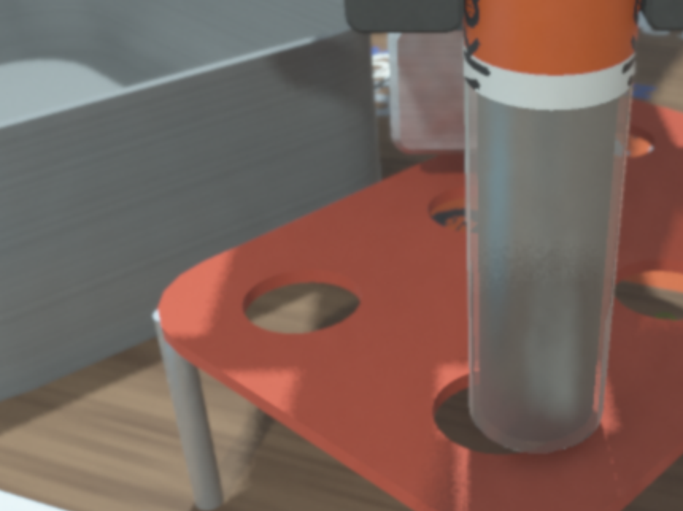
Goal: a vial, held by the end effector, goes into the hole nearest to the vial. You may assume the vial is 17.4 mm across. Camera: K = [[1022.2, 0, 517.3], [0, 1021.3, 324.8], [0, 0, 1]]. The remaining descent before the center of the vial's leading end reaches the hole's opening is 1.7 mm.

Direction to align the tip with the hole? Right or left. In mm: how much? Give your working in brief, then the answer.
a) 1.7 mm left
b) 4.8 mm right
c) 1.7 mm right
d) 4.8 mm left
Tip at (536, 411), hole at (500, 409)
Gap along the axis ≈ 1.7 mm
Pushed straight in, it lands at (535, 421)
Its miss has a component of 35.9 px right
Scale that way ≈ 7.55 px/mm
Offset = 35.9 / 7.55 = 4.8 mm
Answer: d

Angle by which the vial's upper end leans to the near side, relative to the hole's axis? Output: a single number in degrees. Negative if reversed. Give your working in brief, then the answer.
If it were straight, the vial would be seen about 51° from end-on
It's seen about 48° from end-on
Its upper end leans 51 - 48 = 3° to the near side, so its tip points to the far side
Answer: 3

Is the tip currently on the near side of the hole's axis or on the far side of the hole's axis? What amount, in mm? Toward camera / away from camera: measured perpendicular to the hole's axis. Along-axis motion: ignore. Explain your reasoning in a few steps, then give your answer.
Tip at (536, 411), hole at (500, 409)
Gap along the axis ≈ 1.7 mm
Pushed straight in, it lands at (535, 421)
Its miss has a component of 11.4 px to the near side
Scale that way ≈ 4.8 px/mm
Offset = 11.4 / 4.8 = 2.4 mm
Answer: 2.4 mm to the near side

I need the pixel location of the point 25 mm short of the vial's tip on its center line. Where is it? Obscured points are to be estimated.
(542, 250)

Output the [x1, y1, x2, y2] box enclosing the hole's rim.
[432, 368, 568, 454]

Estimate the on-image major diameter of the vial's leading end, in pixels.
119

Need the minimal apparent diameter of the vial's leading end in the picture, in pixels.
80

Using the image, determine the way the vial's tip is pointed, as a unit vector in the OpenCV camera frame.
[-0.02, 0.80, 0.61]

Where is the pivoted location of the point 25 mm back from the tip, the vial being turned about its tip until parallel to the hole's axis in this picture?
(541, 244)

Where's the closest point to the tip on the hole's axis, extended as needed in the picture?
(500, 399)
